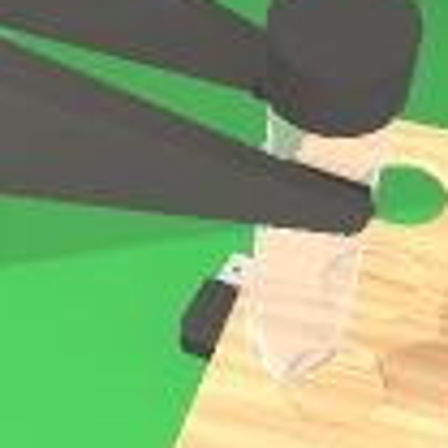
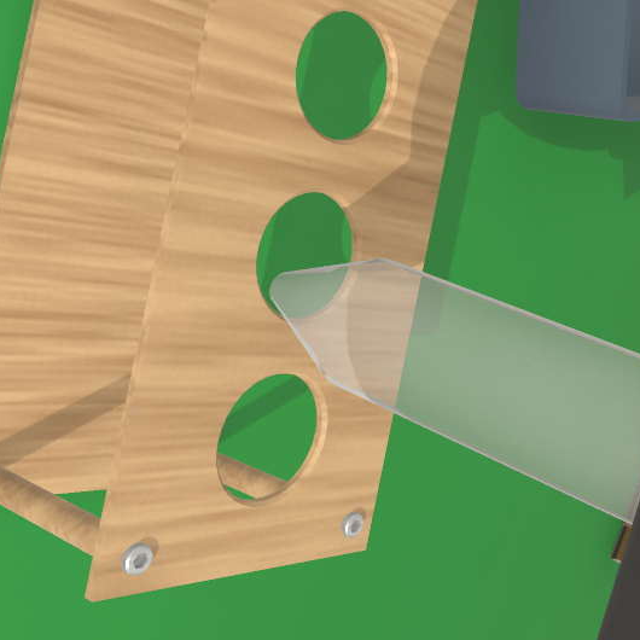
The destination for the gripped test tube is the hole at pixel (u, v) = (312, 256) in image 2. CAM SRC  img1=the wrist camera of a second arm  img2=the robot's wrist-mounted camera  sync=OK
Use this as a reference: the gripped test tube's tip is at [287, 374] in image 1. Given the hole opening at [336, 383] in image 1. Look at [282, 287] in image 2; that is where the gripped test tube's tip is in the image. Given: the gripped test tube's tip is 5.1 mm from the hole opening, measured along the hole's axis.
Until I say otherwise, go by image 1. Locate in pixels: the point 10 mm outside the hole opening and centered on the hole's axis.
[339, 354]

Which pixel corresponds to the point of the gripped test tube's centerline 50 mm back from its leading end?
[310, 233]

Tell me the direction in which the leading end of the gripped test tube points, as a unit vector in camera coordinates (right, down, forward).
[-0.03, 0.48, 0.87]

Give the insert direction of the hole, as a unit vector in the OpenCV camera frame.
[0.00, 0.59, 0.81]

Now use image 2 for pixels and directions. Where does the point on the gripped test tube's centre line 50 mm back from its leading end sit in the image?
[548, 400]

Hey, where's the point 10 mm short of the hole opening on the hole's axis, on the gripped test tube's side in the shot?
[355, 267]

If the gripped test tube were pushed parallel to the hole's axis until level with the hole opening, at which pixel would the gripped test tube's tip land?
[260, 281]

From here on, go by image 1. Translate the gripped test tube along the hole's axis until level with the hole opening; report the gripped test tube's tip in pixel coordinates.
[286, 389]

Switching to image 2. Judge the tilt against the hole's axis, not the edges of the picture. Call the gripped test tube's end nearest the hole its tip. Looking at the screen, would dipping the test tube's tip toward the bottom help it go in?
Yes

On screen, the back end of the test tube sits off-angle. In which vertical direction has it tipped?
Down

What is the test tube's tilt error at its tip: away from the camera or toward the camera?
The tip is off by 5° toward the camera.

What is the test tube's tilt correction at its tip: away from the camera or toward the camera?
The tip needs 5° away from the camera.

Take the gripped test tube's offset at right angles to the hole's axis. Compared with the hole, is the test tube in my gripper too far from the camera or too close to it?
It's too close to the camera.

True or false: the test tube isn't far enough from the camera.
True

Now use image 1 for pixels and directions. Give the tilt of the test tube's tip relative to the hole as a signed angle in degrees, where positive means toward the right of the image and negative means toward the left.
-3°

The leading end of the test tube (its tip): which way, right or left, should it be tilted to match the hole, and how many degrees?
Right, 3°

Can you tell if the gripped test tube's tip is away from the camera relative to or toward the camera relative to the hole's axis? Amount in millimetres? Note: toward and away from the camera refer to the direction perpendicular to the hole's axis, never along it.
toward, 2.9 mm

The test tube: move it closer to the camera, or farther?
Farther
